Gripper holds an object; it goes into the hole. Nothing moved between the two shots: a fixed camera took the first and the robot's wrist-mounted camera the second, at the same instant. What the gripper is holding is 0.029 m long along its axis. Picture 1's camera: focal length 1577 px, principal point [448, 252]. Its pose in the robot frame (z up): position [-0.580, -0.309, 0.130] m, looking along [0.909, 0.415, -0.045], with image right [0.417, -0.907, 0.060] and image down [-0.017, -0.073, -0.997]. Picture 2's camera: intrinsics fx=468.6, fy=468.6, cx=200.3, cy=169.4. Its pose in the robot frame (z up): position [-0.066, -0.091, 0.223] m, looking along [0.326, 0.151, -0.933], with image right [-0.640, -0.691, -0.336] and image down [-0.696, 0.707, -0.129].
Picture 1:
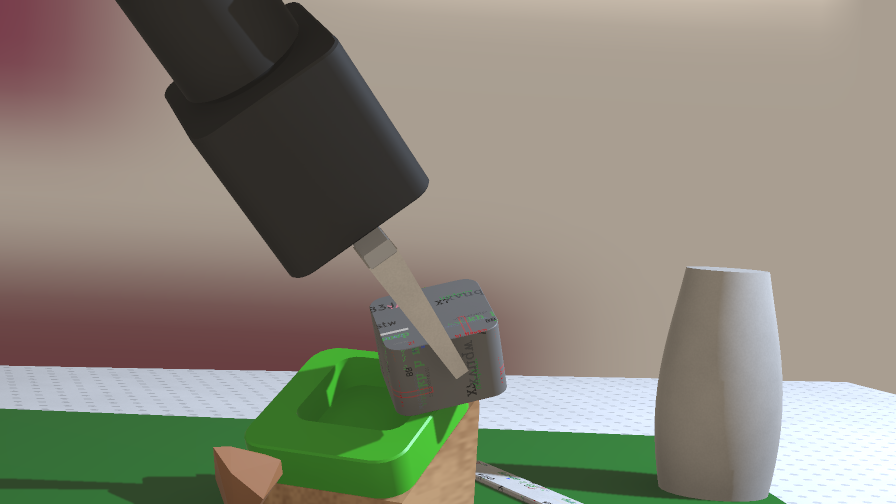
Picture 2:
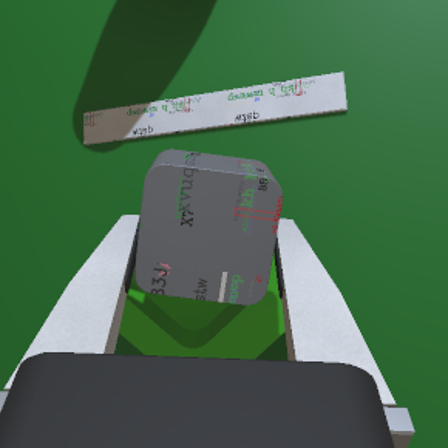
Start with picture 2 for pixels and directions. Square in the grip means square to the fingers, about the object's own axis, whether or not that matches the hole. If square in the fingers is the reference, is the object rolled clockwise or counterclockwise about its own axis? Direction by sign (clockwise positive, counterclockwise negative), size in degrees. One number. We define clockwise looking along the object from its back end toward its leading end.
6.6

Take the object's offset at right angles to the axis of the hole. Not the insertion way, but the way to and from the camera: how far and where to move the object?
29 mm farther from the camera

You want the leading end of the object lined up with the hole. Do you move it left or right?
left

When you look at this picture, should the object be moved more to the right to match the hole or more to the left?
left

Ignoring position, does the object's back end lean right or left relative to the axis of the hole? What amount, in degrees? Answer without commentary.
0.0 deg
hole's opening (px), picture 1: [370, 392]
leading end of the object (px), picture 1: [442, 377]
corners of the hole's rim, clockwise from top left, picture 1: [344, 354], [448, 366], [398, 432], [289, 418]
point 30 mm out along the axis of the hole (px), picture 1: [357, 326]
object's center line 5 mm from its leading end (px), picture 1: [441, 367]
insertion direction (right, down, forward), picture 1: [0.14, 0.88, 0.45]
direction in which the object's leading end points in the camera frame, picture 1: [0.14, 0.88, 0.45]
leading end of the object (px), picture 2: [206, 210]
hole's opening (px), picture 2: [191, 280]
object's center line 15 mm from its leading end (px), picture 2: [207, 223]
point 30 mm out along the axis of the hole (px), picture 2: [188, 318]
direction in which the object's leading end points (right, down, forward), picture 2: [0.01, -0.20, 0.98]
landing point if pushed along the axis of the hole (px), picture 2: [206, 210]
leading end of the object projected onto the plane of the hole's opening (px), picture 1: [442, 378]

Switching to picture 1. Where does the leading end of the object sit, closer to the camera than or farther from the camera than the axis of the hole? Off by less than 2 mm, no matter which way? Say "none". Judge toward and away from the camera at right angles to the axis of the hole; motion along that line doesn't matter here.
none

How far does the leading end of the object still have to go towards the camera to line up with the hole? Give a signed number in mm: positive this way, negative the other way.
1
